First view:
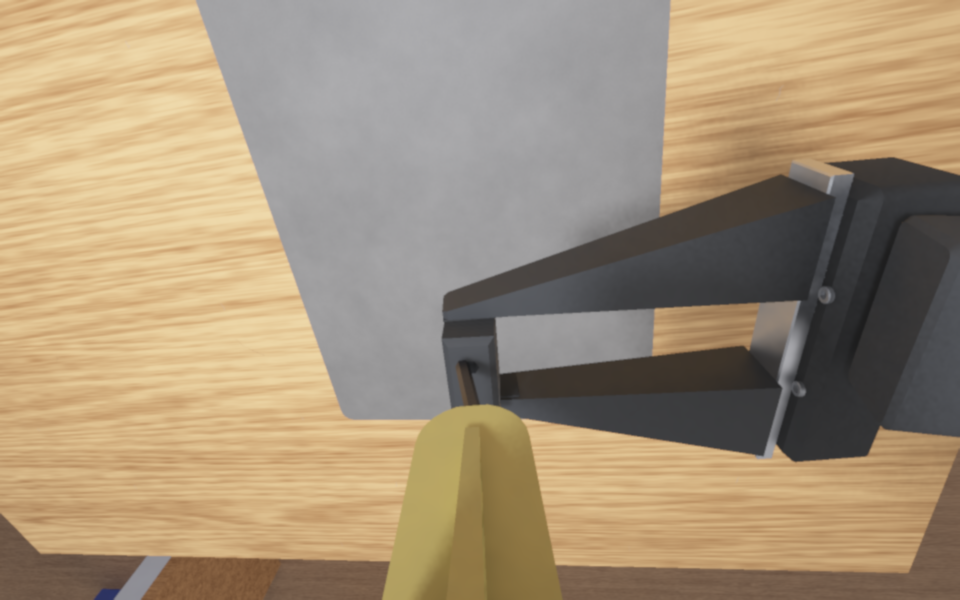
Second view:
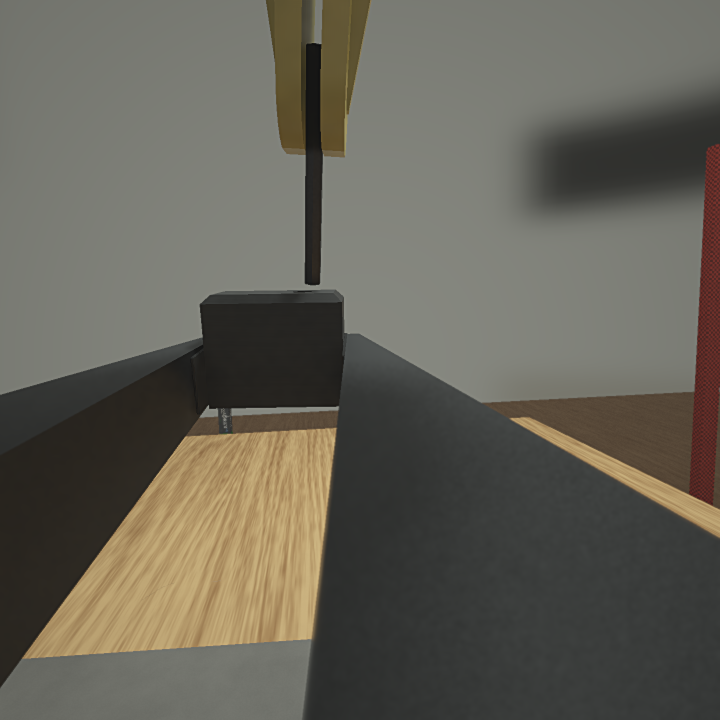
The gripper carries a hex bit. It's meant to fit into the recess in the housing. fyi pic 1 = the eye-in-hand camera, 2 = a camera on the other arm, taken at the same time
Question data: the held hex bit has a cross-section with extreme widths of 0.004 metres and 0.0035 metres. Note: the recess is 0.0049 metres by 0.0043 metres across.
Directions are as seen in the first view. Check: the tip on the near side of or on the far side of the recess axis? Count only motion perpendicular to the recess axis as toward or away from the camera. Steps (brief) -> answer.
The first view: tip at [462, 365], recess at [470, 367]
The second view: tip at [312, 283], recess at [302, 291]
Let g be the gap along the axis, d the offset away from the first view's camera, and s the offset to the right in the first view
s ≈ -2.5 mm
In the first view it looks -0.5 mm out along the axis: 0.6 g + 0.8 d + 0.01 s = -0.5
In the second view it looks 1.8 mm out along the axis: 1.0 g + 0.02 d - 0.06 s = 1.8
Solving: g = 1.7 mm, d = -1.9 mm
Final answer: near side
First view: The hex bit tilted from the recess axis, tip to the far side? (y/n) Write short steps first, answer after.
Tip at [462, 365]
10 mm back along its center line: [467, 384]
If it were straight, that would be at [460, 387]
The difference has a component of 2.9 px to the near side
At about 2.98 px/mm, that's 2.9 / 2.98 = 1.0 mm
Its back end leans asin(1.0 / 10) = 6° that way, so its tip points to the far side
Final answer: yes
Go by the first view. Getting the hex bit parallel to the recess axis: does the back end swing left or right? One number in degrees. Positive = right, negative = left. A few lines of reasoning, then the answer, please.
Tip at [462, 365]
10 mm back along its center line: [467, 384]
If it were straight, that would be at [460, 387]
The difference has a component of 6.6 px right
At about 3.77 px/mm, that's 6.6 / 3.77 = 1.8 mm
Its back end leans asin(1.8 / 10) = 10° that way, so its tip points left
Final answer: -10
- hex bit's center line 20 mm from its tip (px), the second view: [313, 192]
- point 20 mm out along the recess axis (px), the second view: [298, 199]
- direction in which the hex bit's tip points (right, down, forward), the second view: [-0.05, 0.92, 0.40]
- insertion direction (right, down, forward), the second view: [0.01, 0.98, 0.22]
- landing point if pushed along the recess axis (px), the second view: [312, 290]
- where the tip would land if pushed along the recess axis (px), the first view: [462, 361]
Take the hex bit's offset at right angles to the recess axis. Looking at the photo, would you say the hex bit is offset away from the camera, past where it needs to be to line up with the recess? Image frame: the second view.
Yes
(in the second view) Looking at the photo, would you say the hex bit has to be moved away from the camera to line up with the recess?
No
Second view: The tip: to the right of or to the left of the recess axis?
right
